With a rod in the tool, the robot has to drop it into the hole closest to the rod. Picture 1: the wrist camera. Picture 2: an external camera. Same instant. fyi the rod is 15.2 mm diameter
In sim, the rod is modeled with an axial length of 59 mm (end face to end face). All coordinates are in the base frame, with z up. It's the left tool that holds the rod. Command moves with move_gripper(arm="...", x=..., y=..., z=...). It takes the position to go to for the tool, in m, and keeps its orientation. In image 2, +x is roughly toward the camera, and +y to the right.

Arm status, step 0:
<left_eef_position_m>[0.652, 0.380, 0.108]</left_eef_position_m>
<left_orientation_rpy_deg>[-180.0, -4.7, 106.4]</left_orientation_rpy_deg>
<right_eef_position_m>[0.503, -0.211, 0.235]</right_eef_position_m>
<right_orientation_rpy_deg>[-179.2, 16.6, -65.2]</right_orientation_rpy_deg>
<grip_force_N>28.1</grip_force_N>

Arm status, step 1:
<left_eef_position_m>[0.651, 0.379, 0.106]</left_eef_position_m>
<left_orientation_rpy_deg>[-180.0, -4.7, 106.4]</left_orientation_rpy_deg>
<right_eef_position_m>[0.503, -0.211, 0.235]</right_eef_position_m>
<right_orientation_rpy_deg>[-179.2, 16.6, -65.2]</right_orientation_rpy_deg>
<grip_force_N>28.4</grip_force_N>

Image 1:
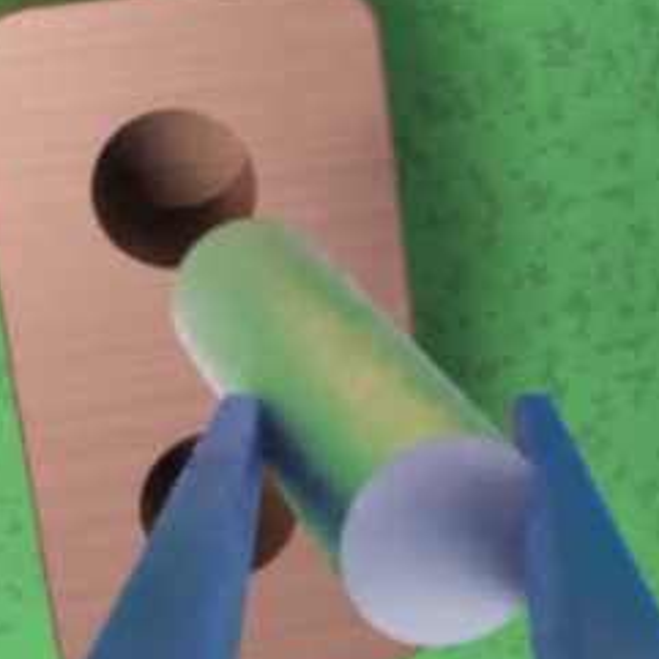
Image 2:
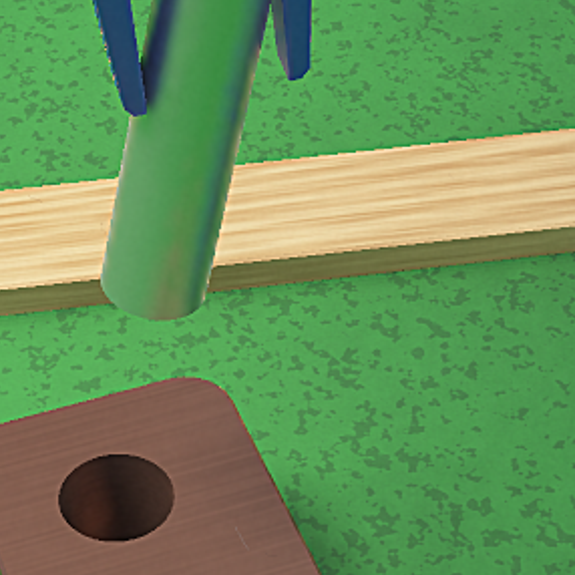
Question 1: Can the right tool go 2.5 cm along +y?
move_gripper(arm="right", x=0.503, y=-0.186, z=0.235)
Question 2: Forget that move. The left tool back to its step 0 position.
move_gripper(arm="left", x=0.652, y=0.380, z=0.108)
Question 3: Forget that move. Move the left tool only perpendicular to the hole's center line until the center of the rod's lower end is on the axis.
move_gripper(arm="left", x=0.653, y=0.372, z=0.106)
